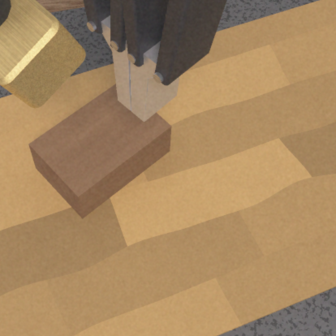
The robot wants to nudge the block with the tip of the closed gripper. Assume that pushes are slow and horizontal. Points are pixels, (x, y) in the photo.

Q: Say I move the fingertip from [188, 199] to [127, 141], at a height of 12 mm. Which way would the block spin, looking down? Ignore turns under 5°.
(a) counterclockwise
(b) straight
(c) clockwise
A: a
